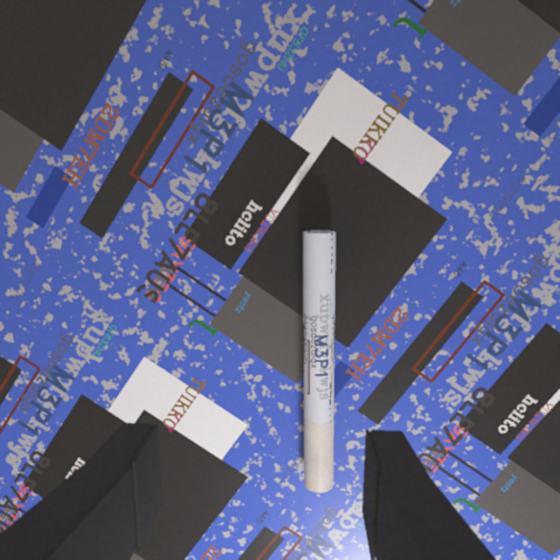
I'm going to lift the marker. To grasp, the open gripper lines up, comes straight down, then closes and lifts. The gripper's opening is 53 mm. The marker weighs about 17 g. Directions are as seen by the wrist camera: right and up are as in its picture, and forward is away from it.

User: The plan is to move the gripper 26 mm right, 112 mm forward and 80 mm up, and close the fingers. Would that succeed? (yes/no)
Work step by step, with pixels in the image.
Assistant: Open fingertips: [269, 216] and [375, 217]
Their height above the table: 6 mm
Way in: clear.
The fingers overlap it by 10 mm from their tips.
Width at the pads: 15 mm
Once gripped, the pads press on it head-on.
Weight: about 17 g
Center of mass: [319, 365], 69 mm horizontally from the middle of where it's gripped
The pads can hold that.
Answer: yes

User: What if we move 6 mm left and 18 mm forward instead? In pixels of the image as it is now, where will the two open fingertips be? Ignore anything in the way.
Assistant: [154, 441] and [331, 446]

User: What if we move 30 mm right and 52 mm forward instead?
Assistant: [277, 409] and [420, 413]
